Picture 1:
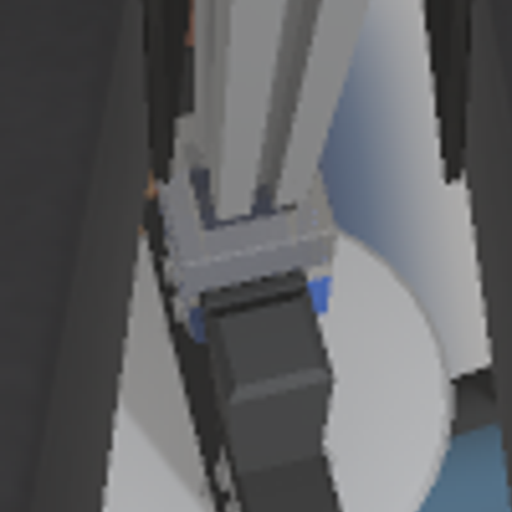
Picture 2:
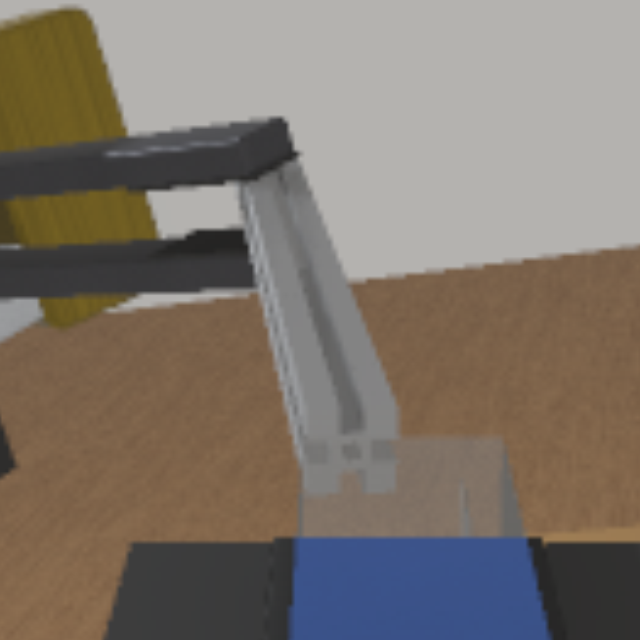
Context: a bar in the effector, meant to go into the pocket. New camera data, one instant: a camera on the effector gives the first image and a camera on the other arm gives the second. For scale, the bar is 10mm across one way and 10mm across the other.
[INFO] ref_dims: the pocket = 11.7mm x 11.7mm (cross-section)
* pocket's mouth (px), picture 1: (239, 176)
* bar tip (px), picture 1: (250, 168)
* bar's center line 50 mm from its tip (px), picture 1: (267, 47)
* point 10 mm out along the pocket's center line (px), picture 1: (237, 150)
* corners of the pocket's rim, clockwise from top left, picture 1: (181, 144), (274, 123), (298, 209), (203, 231)
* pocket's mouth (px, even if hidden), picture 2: (401, 525)
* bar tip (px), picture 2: (351, 452)
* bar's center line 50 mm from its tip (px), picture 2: (305, 301)
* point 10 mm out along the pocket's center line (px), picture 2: (398, 482)
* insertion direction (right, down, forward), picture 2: [0.00, 0.31, -0.95]
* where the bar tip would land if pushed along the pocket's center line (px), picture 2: (352, 522)
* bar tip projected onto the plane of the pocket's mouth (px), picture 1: (252, 212)

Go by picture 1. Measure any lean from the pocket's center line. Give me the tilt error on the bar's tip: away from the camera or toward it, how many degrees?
Away from the camera, 7°

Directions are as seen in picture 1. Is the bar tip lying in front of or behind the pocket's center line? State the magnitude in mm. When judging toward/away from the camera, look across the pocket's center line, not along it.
in front, 5 mm

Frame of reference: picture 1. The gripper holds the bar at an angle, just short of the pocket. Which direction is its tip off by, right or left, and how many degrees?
Left, 2 degrees

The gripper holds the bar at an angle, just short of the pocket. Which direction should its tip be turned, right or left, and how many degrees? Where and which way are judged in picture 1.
Right, 2 degrees

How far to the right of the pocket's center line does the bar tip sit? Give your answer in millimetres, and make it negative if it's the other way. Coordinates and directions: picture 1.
+1

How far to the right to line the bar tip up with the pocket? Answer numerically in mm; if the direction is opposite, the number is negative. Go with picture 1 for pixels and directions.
-1

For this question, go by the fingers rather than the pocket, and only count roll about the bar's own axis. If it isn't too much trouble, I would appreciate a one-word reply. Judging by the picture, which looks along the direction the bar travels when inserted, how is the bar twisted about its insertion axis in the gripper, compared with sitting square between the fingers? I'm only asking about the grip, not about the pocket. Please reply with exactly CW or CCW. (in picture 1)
CCW

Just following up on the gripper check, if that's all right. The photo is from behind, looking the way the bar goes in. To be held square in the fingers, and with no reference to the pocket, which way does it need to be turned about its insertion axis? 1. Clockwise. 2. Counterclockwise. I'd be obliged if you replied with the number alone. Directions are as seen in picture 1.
1

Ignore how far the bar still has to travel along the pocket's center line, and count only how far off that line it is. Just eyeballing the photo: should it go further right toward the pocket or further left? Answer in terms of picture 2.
It should go further right.

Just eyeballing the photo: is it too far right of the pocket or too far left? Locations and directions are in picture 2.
It's too far left.
